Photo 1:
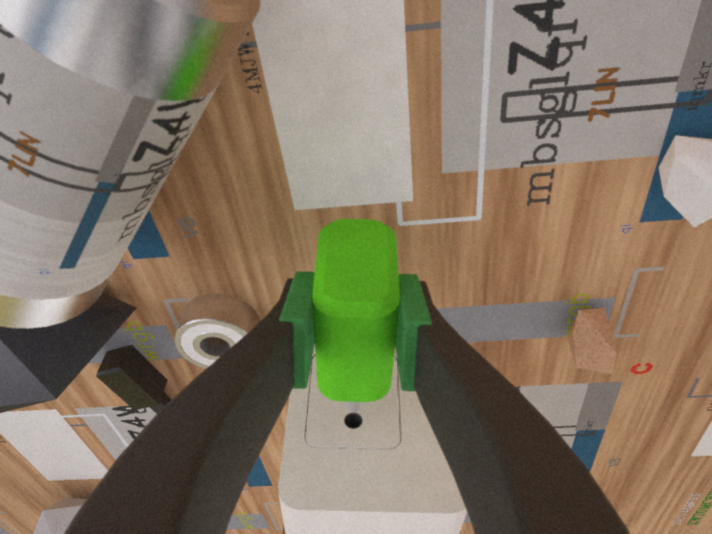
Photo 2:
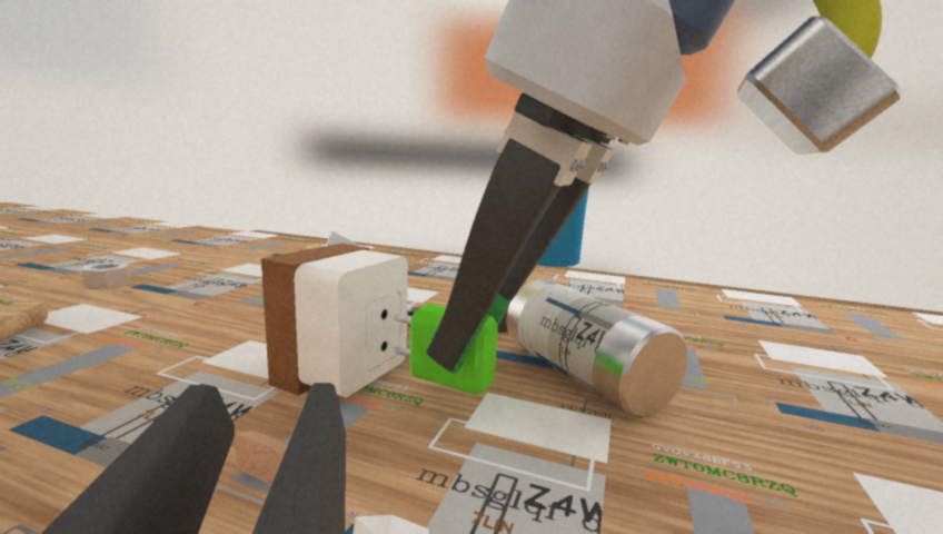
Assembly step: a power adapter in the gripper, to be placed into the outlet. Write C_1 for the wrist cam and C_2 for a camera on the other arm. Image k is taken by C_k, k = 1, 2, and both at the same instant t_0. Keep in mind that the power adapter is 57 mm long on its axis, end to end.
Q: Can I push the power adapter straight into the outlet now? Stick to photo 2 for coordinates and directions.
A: Yes. It's lined up and straight, so push it straight in.
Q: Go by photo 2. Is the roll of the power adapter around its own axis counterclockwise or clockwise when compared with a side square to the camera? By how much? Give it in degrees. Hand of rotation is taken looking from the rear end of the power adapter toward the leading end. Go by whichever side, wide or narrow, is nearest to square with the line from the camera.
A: 25.9 degrees counterclockwise
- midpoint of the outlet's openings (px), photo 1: (353, 396)
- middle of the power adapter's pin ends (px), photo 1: (354, 383)
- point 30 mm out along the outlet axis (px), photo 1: (355, 340)
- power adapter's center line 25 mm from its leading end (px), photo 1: (355, 335)
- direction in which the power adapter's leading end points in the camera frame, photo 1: [-0.02, 0.74, 0.68]
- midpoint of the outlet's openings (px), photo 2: (384, 330)
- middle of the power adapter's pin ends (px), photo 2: (395, 333)
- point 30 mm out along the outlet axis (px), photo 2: (430, 342)
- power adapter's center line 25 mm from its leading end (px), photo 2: (434, 343)
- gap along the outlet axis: 7.8 mm
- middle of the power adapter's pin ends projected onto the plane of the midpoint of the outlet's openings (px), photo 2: (384, 330)
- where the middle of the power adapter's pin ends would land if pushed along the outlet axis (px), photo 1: (353, 396)
